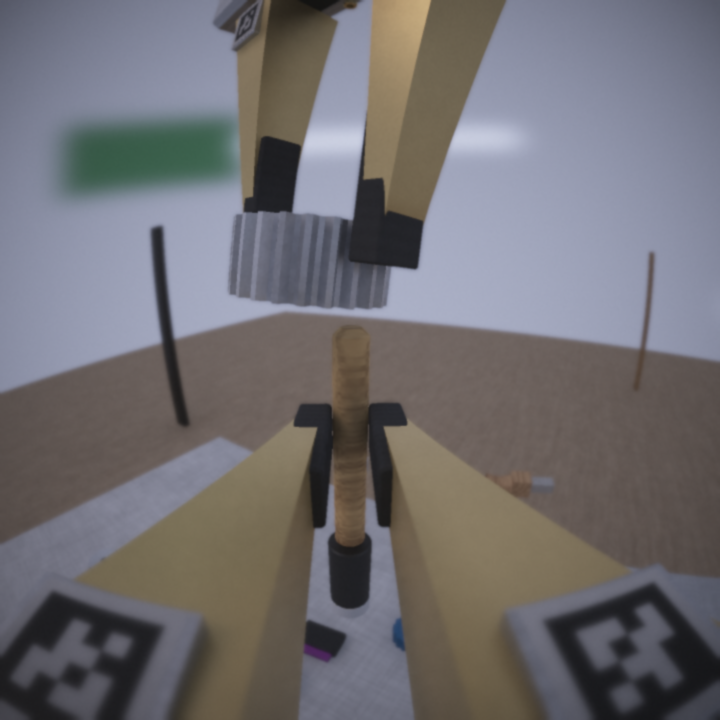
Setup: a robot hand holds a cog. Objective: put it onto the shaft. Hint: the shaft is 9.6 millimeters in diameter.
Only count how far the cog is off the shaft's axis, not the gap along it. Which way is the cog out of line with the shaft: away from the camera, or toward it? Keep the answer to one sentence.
It is out of line away from the camera.
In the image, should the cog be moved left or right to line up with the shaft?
Right
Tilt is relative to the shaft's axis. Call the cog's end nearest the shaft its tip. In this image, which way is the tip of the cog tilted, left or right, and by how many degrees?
Left, 6 degrees
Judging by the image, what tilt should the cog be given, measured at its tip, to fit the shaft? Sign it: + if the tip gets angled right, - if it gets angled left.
6°
